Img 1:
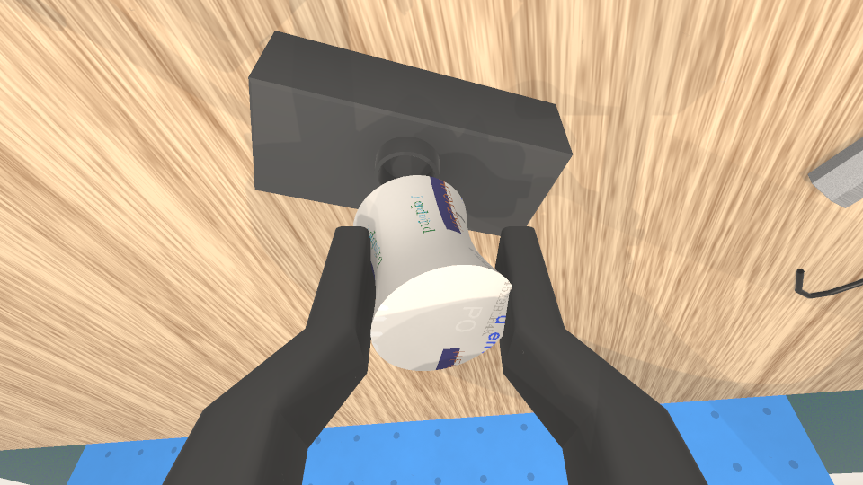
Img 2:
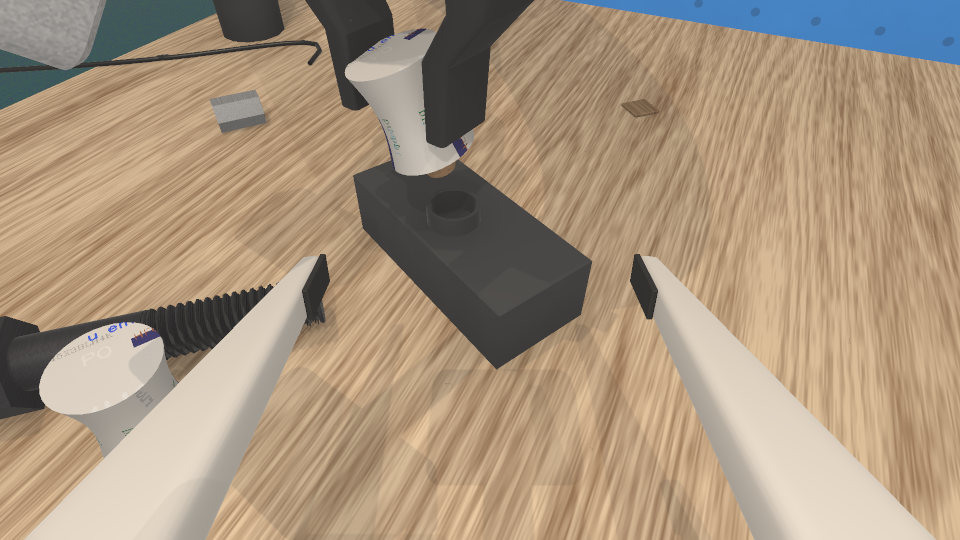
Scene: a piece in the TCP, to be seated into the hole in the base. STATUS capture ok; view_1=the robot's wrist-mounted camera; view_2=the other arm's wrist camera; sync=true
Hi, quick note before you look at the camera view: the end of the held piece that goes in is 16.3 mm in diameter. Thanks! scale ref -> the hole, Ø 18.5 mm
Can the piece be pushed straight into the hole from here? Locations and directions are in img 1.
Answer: Not yet. Swing the piece's back end 13° left and 13° away from the camera, pivoting on its tip. Shift the piece 5 mm away from the camera. Then slide it straight in.
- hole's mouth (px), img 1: (406, 178)
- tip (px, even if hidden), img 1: (404, 207)
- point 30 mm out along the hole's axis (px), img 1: (402, 248)
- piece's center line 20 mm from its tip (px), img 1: (419, 249)
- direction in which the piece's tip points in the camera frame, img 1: [-0.25, -0.59, 0.77]
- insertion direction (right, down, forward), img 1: [0.00, -0.75, 0.66]
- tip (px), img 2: (441, 169)
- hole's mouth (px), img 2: (453, 203)
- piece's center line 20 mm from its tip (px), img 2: (421, 122)
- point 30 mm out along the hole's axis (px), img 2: (451, 137)
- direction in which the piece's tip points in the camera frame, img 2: [0.31, 0.67, 0.67]
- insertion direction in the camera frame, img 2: [-0.01, 0.71, 0.70]
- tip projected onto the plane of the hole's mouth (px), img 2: (443, 209)
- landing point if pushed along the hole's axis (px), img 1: (407, 165)
